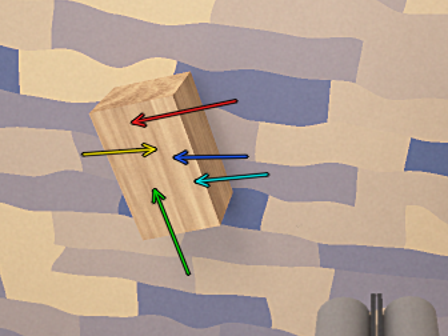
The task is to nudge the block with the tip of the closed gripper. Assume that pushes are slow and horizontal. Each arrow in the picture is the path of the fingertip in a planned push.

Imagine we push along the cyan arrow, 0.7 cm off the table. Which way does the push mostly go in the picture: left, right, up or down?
left

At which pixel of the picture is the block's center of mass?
(166, 155)

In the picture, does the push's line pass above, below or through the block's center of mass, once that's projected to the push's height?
Below it

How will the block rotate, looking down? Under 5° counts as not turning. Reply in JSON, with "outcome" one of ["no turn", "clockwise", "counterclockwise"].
{"outcome": "clockwise"}
